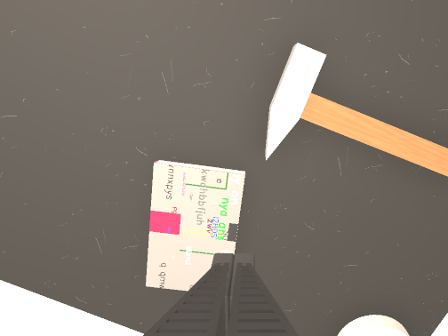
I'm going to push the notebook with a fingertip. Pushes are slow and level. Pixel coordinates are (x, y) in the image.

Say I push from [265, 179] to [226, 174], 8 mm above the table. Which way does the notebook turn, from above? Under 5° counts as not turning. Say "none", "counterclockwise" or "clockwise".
counterclockwise

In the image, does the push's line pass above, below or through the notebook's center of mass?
Above it

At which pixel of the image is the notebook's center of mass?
[194, 230]

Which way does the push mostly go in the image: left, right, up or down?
left
